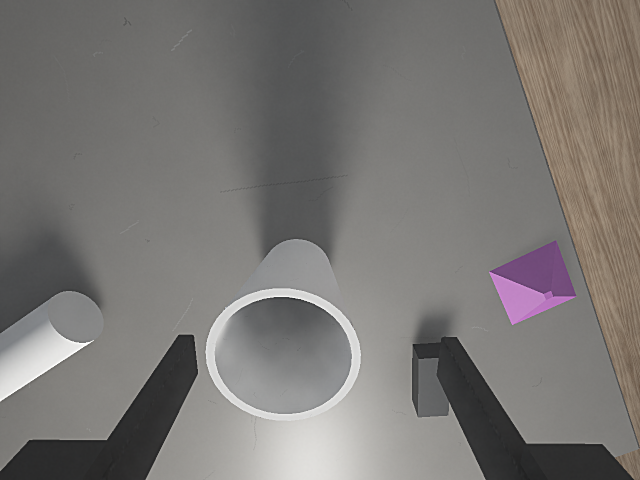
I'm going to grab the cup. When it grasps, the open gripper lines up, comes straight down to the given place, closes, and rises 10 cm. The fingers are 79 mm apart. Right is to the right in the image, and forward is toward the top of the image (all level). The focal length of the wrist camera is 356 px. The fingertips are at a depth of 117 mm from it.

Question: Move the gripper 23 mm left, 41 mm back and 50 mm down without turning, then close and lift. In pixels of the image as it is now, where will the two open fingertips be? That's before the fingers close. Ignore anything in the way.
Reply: (192, 362) and (350, 364)

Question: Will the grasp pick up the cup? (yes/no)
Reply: no

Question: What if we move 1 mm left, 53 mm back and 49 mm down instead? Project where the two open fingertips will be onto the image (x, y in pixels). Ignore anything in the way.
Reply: (238, 385) and (395, 386)

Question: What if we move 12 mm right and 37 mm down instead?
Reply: (253, 300) and (438, 302)

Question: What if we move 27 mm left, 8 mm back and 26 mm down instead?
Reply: (155, 330) and (349, 331)

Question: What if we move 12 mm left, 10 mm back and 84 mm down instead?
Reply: (226, 277) and (367, 278)
